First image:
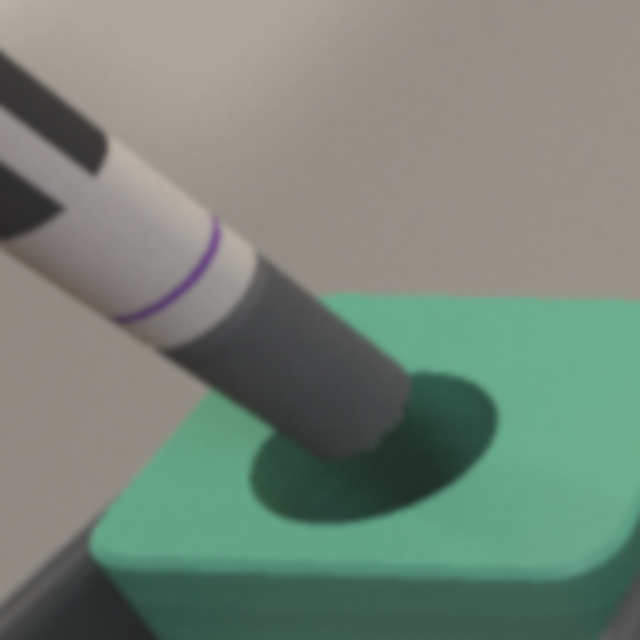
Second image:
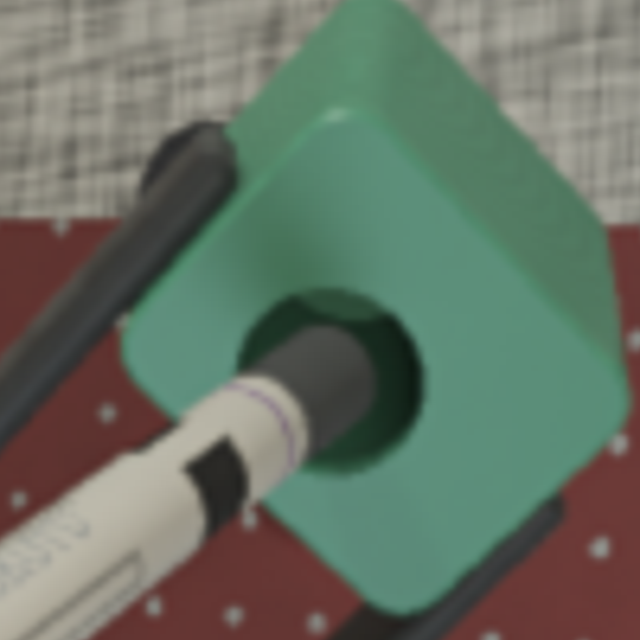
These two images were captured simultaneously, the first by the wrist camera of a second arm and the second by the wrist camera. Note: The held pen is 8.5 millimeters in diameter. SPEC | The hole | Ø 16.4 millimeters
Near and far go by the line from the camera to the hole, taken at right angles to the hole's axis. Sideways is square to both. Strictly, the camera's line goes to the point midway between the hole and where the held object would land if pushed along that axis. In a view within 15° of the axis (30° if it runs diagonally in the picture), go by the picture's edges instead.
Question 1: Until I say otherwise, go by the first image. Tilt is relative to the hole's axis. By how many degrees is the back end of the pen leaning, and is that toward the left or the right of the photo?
22°, toward the left.

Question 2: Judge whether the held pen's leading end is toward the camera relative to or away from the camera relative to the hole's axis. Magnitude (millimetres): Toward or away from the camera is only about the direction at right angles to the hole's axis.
away, 1.5 mm

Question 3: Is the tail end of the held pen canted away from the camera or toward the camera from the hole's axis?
toward

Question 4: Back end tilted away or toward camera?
toward
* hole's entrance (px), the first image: (376, 443)
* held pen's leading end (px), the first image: (367, 416)
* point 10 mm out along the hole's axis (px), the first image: (316, 330)
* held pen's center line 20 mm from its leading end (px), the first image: (112, 232)
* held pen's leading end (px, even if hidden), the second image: (333, 373)
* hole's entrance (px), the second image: (330, 384)
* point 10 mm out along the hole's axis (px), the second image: (323, 426)
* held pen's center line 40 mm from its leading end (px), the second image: (98, 549)
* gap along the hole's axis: 1.3 mm
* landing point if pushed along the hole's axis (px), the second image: (334, 367)
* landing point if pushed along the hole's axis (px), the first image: (375, 431)

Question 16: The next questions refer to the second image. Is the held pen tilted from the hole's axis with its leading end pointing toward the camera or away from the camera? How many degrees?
toward, 4 degrees

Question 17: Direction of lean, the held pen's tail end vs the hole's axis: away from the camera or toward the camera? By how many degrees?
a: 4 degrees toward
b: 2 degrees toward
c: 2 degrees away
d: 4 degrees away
d
